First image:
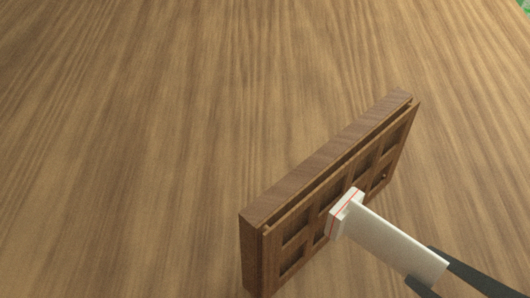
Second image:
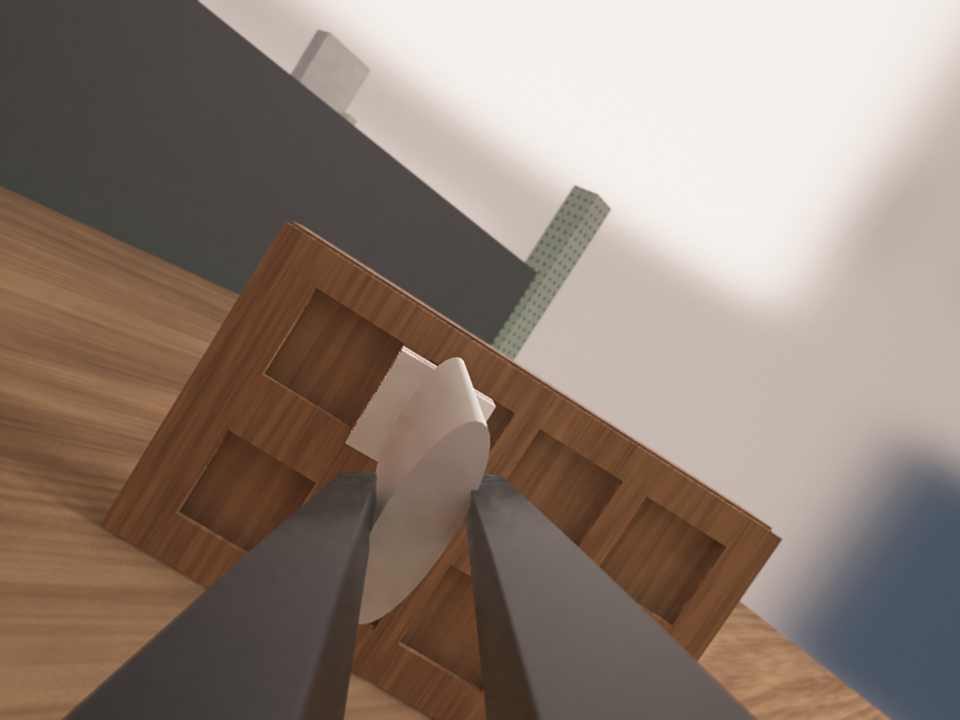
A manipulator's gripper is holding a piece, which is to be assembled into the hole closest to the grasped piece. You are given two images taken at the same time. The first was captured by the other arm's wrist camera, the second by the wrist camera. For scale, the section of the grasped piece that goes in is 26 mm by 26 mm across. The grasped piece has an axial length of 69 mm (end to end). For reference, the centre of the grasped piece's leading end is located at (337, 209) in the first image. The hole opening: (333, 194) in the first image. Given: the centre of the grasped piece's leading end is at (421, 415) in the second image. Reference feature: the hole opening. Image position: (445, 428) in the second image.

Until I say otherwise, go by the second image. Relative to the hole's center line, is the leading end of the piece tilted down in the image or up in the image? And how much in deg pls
Up, 3 degrees

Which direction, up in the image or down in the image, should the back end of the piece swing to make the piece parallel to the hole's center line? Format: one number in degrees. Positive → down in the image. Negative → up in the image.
-3

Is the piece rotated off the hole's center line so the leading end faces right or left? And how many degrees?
Left, 3 degrees

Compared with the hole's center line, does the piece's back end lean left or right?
Right

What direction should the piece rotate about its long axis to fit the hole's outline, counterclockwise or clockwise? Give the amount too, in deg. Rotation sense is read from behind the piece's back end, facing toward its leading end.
Clockwise, 1 degree

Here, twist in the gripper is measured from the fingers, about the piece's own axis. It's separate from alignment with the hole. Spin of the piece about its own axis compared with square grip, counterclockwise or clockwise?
Clockwise

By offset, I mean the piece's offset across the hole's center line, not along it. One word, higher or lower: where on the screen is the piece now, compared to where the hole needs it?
higher

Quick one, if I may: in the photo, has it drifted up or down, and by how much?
Up, 5.4 mm
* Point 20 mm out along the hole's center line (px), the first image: (357, 213)
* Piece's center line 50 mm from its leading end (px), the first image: (407, 258)
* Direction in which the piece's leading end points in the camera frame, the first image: [-0.75, -0.51, 0.42]
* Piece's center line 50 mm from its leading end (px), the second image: (419, 481)
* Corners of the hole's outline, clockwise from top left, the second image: (429, 359), (515, 413), (461, 496), (375, 444)
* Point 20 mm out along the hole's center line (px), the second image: (444, 445)
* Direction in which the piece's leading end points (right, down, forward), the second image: [-0.08, -0.15, 0.98]
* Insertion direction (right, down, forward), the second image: [-0.03, -0.10, 0.99]
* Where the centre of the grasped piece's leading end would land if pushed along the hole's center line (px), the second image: (423, 409)
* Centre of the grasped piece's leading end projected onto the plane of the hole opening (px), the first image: (325, 200)

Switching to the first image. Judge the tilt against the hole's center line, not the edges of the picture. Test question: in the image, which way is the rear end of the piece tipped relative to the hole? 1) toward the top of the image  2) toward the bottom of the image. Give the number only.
1
